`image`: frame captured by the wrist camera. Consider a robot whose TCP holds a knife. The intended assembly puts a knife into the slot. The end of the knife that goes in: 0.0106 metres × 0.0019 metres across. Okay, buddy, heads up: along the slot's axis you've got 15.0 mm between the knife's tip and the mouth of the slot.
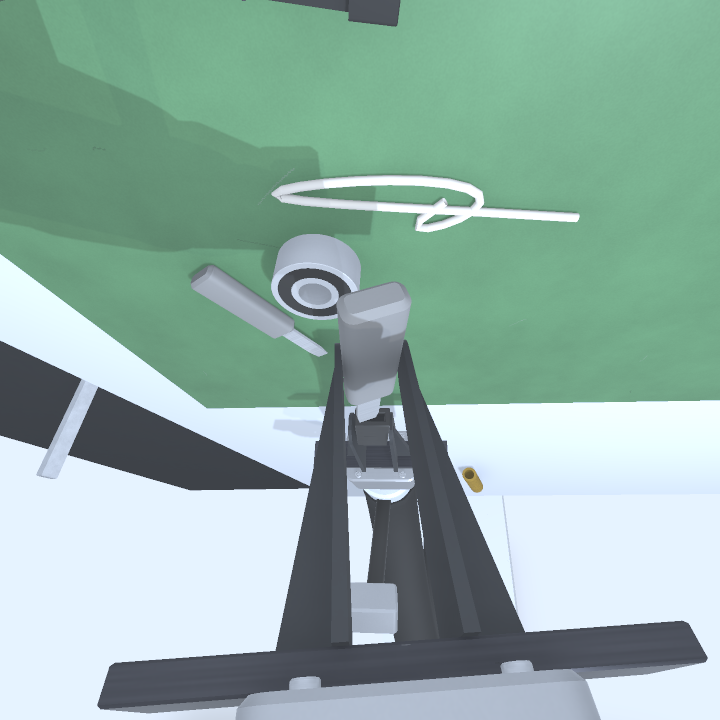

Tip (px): (367, 419)
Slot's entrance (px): (372, 416)
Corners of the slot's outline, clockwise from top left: (360, 412), (384, 413), (384, 420), (360, 420)
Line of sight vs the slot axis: 16°
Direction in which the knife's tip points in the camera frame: [0.00, 0.46, 0.89]

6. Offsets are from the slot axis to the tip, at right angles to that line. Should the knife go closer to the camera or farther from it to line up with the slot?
Farther

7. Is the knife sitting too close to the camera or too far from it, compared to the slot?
Too close

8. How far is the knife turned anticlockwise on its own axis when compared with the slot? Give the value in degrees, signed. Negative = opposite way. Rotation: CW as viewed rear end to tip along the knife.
20

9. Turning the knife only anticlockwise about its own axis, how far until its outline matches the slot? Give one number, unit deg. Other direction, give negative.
-20

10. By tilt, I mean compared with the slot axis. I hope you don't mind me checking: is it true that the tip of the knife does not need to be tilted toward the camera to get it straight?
Yes

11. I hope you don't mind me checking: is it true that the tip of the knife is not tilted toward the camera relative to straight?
No

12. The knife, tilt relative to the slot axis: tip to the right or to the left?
Left

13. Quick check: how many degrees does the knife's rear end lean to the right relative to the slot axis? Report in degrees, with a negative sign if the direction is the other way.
2

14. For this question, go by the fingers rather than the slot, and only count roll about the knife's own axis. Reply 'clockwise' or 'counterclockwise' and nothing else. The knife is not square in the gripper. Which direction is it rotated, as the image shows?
counterclockwise

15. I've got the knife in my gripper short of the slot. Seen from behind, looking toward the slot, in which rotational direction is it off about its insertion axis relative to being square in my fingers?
Counter-clockwise
